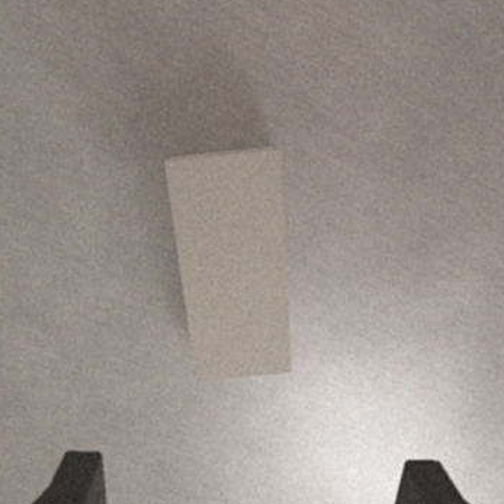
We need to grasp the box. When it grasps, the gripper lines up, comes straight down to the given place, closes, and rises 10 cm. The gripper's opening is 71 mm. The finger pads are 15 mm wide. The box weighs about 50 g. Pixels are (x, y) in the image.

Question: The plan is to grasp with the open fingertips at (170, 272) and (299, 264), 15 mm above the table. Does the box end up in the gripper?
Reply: Yes
